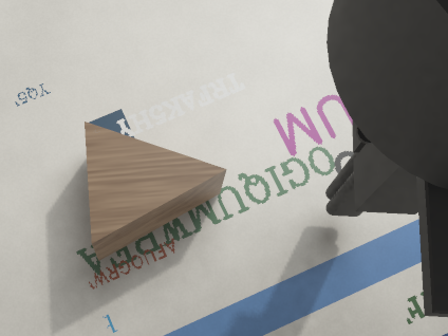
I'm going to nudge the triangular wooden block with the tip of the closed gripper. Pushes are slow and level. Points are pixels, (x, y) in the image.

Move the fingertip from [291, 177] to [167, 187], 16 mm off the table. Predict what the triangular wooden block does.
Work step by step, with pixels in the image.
In the image, it goes mostly left.
The center of mass is at [135, 189].
The push's line passes through the center of mass.
Pushing left, through the center of mass, slides it with almost no turn.
Answer: It slides along with almost no turn.
